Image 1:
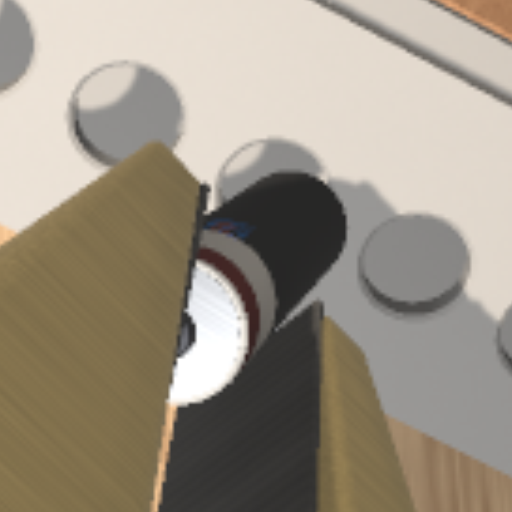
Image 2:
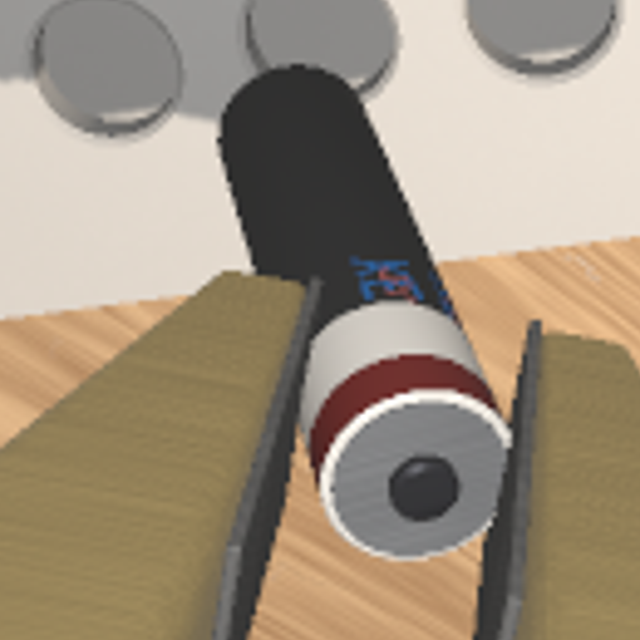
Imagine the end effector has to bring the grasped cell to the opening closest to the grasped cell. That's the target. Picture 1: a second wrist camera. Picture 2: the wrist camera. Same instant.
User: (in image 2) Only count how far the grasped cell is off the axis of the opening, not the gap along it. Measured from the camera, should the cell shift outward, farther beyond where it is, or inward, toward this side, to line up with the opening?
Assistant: Inward
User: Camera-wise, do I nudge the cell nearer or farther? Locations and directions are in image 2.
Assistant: nearer
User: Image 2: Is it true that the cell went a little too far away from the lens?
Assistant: Yes
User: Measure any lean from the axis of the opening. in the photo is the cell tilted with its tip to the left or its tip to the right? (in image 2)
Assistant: left
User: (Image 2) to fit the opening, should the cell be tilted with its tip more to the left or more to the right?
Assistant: right
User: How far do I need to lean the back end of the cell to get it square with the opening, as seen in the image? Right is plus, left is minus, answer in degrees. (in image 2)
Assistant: -16.0°
